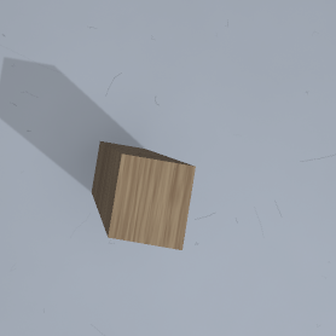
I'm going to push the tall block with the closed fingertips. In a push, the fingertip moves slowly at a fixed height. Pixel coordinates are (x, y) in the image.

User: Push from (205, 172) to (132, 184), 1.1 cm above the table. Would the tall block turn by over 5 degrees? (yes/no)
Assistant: yes
